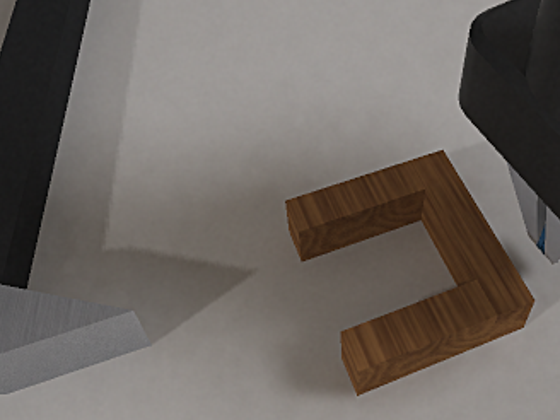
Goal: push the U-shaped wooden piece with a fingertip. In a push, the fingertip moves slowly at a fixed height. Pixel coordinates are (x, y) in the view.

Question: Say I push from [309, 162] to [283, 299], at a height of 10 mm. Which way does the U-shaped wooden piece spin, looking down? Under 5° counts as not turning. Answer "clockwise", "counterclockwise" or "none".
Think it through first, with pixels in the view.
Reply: In the view, it goes mostly down.
The center of mass is at [418, 258].
The push's line passes left of the center of mass.
Pushing down, left of the center of mass, turns it counterclockwise.
Answer: counterclockwise
